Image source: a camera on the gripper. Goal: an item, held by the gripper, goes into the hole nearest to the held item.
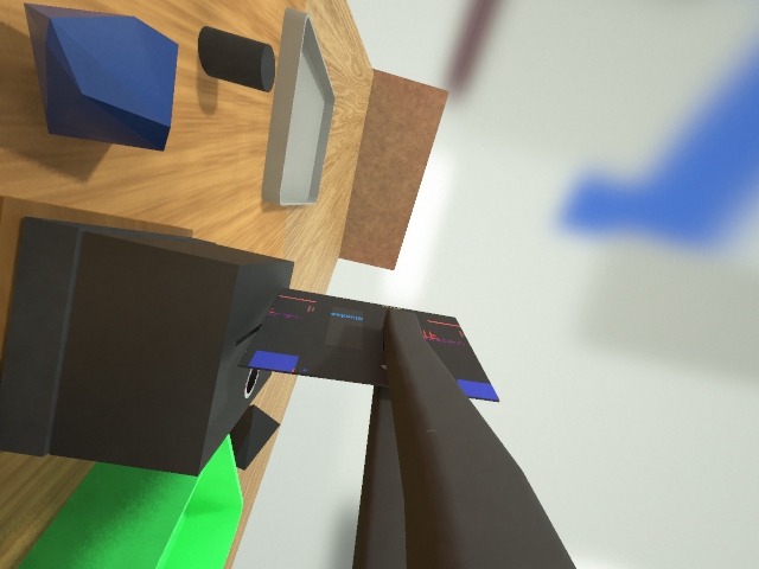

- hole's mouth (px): (263, 324)
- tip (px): (265, 318)
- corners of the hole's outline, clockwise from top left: (237, 340), (281, 310), (280, 313), (235, 346)
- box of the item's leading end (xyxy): [239, 288, 282, 363]
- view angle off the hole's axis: 76°
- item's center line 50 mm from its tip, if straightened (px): (390, 344)
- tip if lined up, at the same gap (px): (267, 324)
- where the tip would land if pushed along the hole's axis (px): (261, 317)
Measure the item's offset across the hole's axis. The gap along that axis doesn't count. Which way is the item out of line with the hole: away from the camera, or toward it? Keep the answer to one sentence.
It is out of line toward the camera.
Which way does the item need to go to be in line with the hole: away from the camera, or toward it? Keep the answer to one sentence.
It needs to go away from the camera.
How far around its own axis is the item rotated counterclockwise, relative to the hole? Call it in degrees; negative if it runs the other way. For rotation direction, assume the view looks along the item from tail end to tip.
20
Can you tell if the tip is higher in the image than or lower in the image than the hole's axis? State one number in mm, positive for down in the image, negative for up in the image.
-2.2
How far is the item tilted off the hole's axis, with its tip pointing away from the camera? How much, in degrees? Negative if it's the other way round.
-1
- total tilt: 3°
